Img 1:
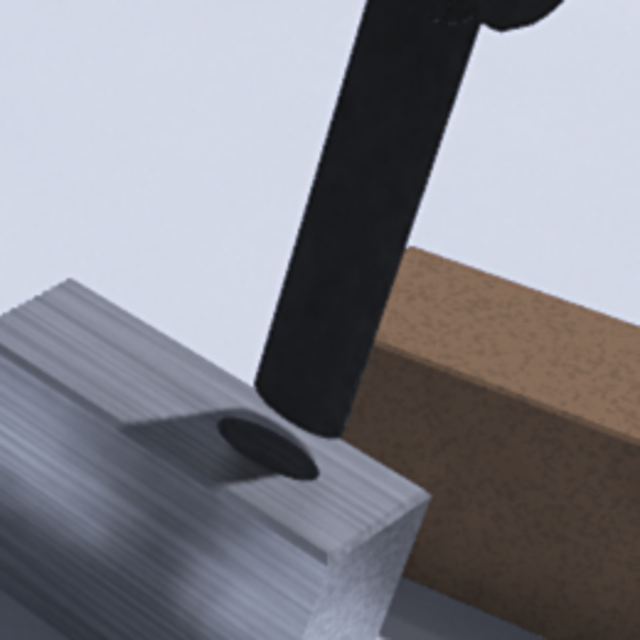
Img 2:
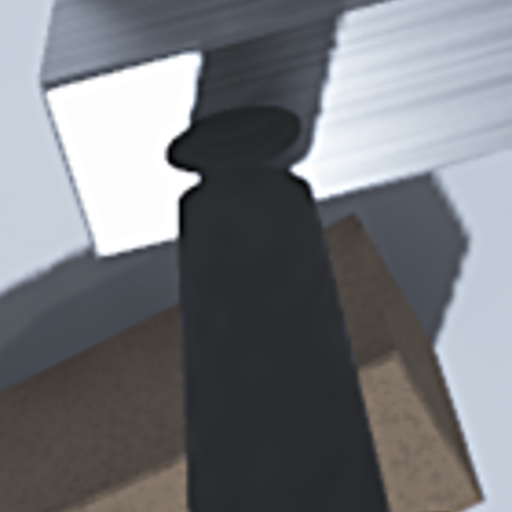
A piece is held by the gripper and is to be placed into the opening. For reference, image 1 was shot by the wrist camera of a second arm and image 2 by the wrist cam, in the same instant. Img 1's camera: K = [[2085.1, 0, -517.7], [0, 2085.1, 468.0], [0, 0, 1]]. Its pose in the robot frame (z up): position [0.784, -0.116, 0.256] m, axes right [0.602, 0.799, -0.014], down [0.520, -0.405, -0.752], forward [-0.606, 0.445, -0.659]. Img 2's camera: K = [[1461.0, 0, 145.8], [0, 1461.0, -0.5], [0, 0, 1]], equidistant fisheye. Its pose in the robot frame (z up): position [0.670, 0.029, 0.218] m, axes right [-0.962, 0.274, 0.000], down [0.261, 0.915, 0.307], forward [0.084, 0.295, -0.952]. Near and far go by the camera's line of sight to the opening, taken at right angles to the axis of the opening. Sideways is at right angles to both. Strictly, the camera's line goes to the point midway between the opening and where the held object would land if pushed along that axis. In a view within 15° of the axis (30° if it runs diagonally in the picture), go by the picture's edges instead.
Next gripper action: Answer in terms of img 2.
Turn the piece 8.4° anticlockwise, as seen from its tail end. Shift the piece 4.3 mm toward the viewer. Then guide it straight in.
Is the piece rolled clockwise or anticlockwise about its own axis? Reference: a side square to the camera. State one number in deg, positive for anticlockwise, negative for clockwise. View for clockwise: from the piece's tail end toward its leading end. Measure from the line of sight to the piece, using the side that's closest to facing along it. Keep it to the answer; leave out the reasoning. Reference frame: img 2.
-1.3
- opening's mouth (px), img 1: [267, 448]
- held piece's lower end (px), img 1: [297, 407]
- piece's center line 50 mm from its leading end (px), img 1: [403, 74]
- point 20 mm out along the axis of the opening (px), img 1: [304, 328]
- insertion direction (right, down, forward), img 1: [0.01, 0.75, 0.66]
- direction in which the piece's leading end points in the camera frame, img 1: [0.01, 0.75, 0.66]
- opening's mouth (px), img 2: [232, 141]
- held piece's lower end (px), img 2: [244, 196]
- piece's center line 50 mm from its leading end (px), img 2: [284, 484]
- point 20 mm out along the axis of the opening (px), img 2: [243, 225]
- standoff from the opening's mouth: 5.0 mm
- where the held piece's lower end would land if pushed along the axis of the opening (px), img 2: [241, 176]
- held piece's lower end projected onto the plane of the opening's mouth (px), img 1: [288, 436]
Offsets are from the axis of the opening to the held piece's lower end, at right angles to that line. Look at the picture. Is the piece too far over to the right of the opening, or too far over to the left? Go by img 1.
right
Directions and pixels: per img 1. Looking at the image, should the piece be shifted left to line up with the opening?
Yes
